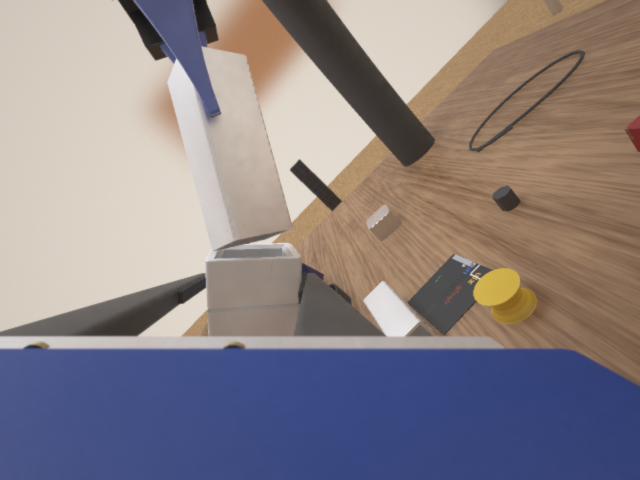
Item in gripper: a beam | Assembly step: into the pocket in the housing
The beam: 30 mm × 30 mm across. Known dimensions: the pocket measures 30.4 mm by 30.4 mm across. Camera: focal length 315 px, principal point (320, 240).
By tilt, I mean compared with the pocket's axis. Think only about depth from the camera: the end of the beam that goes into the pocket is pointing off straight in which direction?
Toward the camera

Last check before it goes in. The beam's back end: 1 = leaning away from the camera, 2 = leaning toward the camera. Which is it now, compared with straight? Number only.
1

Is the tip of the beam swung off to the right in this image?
Yes.
